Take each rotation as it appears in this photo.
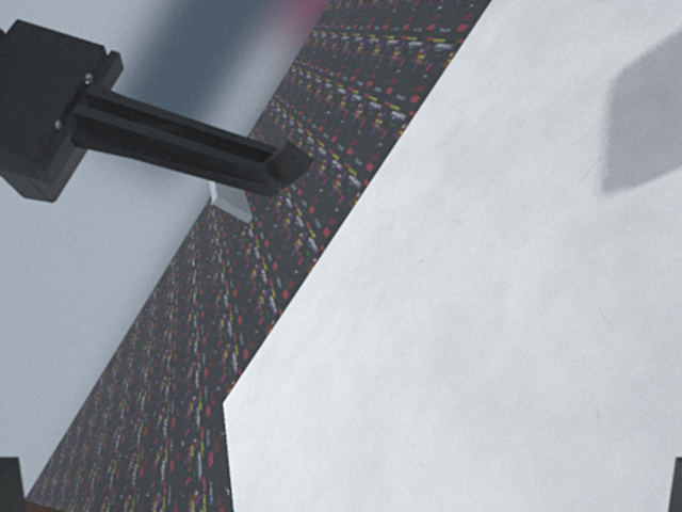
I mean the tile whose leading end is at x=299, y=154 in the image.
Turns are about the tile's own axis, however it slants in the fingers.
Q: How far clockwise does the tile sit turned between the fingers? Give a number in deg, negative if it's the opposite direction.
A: 6
